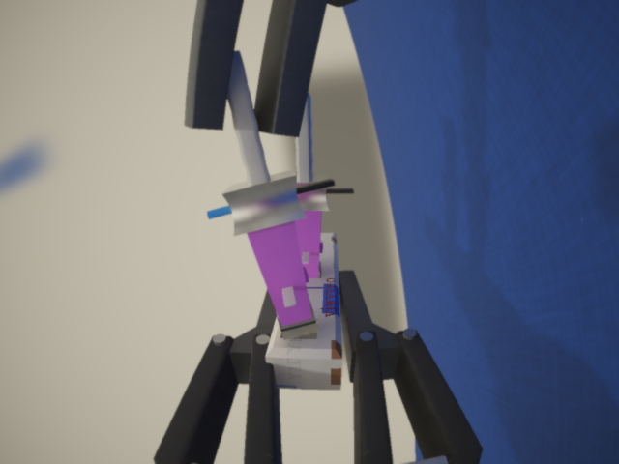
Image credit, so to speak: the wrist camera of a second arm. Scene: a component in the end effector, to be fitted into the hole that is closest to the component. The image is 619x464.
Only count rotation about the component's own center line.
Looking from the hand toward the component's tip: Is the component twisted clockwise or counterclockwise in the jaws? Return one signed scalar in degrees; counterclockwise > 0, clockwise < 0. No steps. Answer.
-22
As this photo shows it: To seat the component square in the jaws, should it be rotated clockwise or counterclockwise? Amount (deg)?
counterclockwise, 22°
